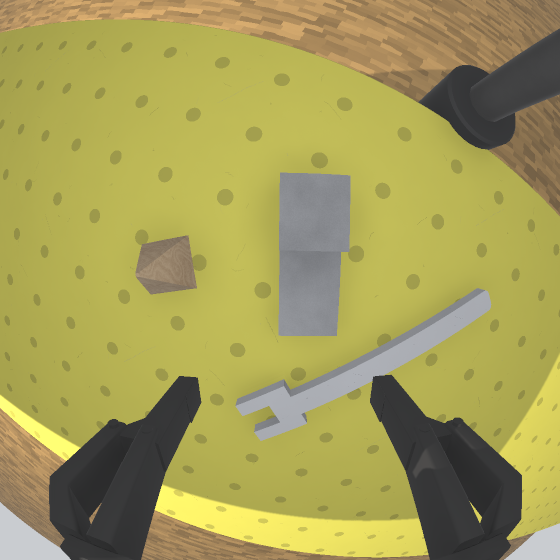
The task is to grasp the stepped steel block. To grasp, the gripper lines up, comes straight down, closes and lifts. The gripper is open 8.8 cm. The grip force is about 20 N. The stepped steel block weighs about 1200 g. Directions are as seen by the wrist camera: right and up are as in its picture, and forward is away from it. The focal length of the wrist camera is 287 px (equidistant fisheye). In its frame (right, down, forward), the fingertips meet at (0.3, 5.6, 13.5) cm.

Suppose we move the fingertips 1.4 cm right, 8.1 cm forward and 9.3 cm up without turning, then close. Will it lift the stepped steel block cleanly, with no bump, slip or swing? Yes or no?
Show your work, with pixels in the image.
Open fingertips: (244, 232) and (358, 232)
Their height above the table: 1.8 cm
Way in: clear.
The fingers overlap it by 2.3 cm from their tips.
Width at the pads: 4.8 cm
Once gripped, the pads press on it head-on.
Weight: about 1200 g
Center of mass: (311, 236), 0.4 cm horizontally from the middle of where it's gripped
The pads can hold that.
Answer: Yes

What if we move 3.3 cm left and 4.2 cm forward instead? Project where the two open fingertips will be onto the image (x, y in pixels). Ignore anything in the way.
(169, 364) and (301, 368)

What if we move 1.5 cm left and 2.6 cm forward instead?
(188, 373) and (334, 374)

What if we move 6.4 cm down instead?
(210, 483) and (359, 483)

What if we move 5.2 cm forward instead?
(219, 362) and (348, 362)
